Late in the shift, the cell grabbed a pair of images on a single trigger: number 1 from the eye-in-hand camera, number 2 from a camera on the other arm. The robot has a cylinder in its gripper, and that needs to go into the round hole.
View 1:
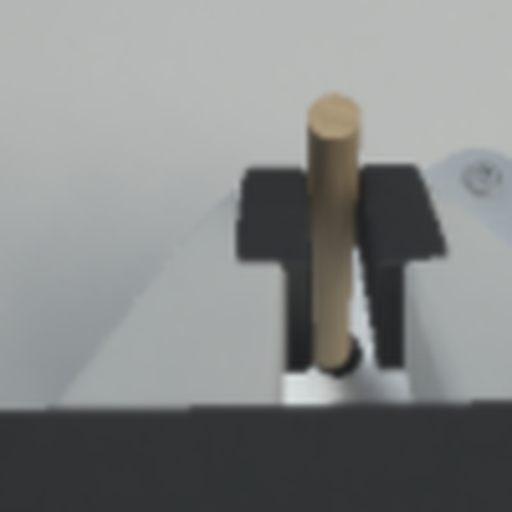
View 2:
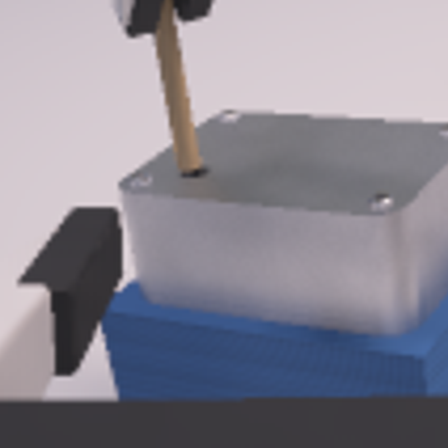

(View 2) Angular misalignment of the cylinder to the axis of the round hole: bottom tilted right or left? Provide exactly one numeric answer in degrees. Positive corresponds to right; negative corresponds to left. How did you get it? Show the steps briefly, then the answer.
Bottom at [189, 166]
30 mm back along its center line: [165, 35]
If it were straight, that would be at [165, 35]
The difference has a component of 0.0 px left
At about 4.76 px/mm, that's 0.0 / 4.76 = 0.0 mm
Its rear end leans asin(0.0 / 30) = 0° that way
So: 0
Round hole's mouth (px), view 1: [336, 353]
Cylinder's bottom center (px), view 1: [328, 348]
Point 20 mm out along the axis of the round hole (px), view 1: [339, 283]
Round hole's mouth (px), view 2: [194, 172]
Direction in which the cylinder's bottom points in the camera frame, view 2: [0.13, 0.92, 0.37]
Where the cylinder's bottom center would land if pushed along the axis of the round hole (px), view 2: [190, 173]
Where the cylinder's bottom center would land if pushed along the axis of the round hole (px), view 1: [328, 353]
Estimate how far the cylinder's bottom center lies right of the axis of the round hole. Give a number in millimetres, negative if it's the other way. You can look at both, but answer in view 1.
-1.0
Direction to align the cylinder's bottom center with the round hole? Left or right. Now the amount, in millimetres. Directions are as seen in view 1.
1.0 mm right
